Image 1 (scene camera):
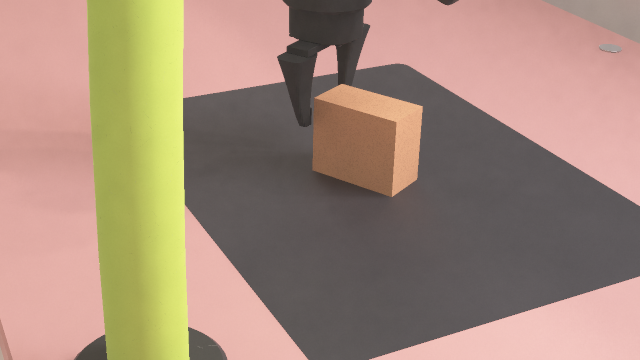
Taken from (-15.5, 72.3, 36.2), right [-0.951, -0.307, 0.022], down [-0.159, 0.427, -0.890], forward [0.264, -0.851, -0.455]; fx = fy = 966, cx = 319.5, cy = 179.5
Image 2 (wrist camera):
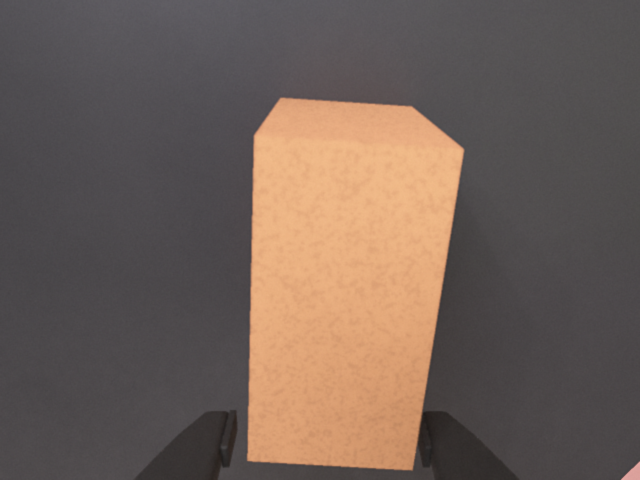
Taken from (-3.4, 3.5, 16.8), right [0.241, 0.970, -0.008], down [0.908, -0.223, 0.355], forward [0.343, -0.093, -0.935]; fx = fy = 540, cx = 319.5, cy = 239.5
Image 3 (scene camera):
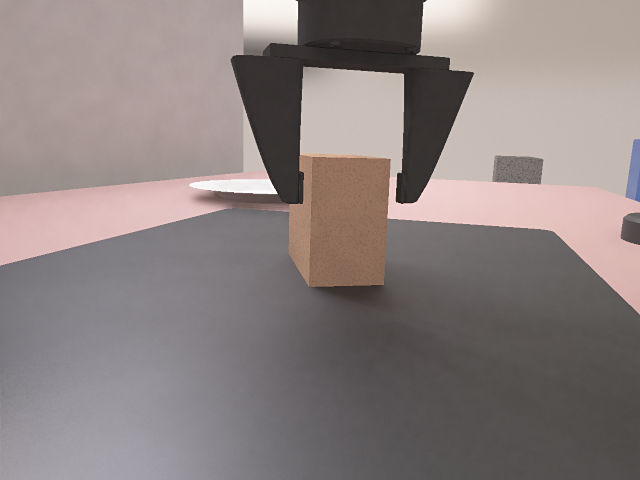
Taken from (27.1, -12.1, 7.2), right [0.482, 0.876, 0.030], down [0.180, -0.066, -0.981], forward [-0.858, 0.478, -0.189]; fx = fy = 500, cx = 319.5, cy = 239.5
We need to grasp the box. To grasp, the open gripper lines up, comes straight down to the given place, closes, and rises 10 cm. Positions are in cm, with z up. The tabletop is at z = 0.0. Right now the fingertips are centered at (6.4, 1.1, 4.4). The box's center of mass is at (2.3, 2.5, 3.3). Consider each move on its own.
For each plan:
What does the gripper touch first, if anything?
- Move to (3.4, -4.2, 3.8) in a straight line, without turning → The box
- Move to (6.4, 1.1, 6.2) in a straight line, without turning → Nothing
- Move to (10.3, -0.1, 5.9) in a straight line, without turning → Nothing
